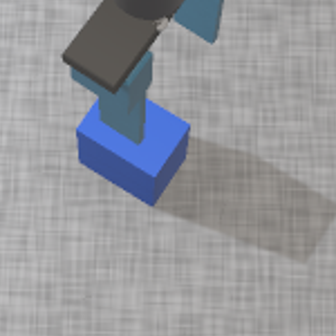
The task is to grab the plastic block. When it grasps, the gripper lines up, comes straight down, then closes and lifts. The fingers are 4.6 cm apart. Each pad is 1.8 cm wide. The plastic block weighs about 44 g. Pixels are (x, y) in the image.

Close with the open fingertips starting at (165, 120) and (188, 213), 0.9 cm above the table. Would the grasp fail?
Yes.
